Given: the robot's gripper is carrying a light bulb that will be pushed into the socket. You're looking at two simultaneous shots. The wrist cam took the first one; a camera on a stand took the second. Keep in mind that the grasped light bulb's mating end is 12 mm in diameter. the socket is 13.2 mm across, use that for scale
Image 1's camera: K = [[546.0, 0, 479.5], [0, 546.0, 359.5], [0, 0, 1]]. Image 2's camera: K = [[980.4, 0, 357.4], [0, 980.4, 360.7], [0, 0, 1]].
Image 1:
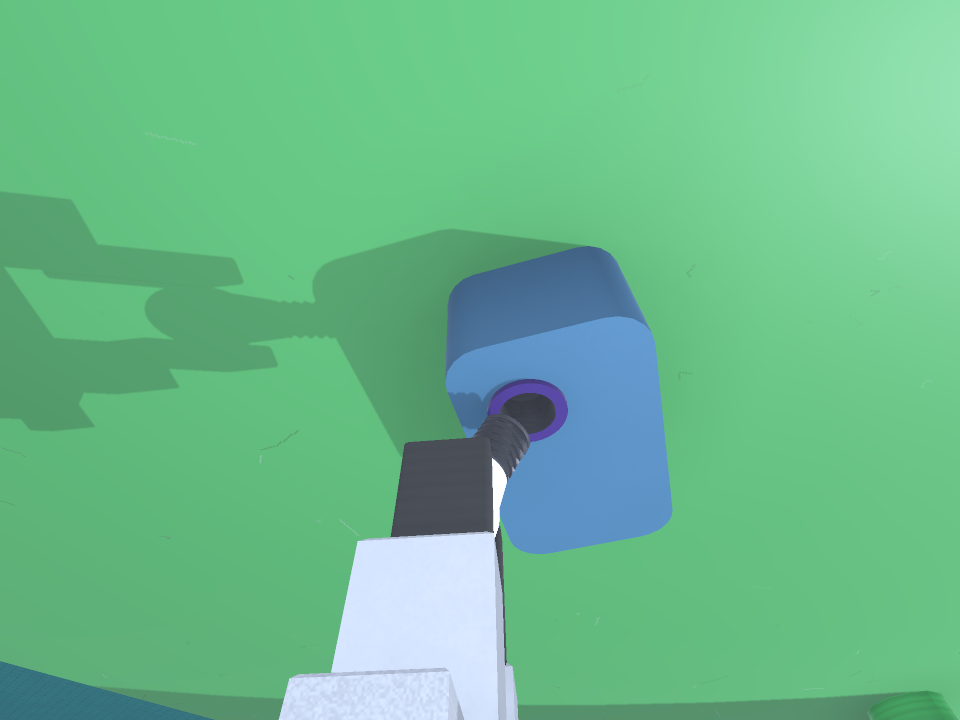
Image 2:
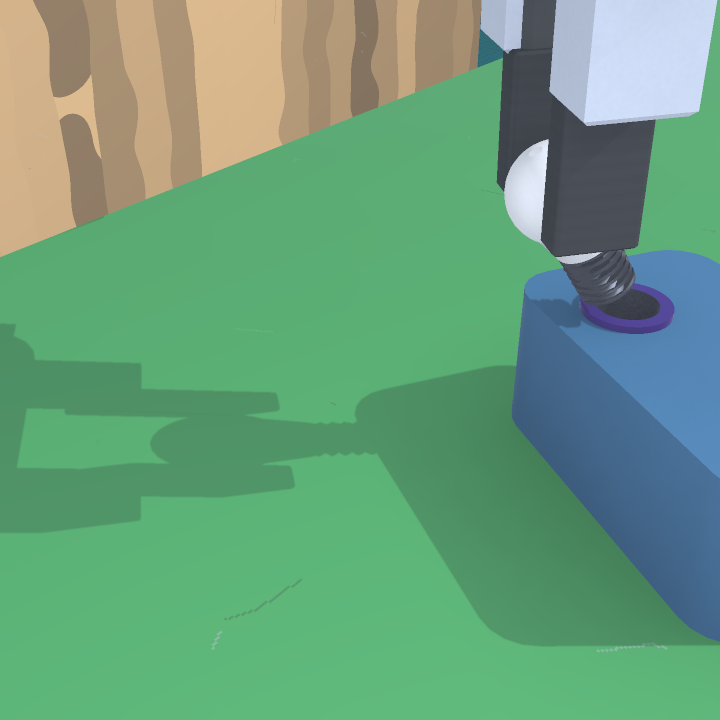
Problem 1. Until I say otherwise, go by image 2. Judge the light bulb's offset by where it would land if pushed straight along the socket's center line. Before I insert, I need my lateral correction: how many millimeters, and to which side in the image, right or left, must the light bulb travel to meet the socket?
4.2 mm, right
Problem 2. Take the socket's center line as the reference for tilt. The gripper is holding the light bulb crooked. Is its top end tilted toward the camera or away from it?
toward
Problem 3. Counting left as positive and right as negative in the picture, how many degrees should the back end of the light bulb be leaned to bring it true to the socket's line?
-28°
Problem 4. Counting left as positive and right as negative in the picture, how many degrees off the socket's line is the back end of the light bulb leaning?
28°
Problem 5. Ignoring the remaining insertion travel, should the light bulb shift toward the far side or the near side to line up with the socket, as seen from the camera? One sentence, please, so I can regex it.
It should shift toward the far side.
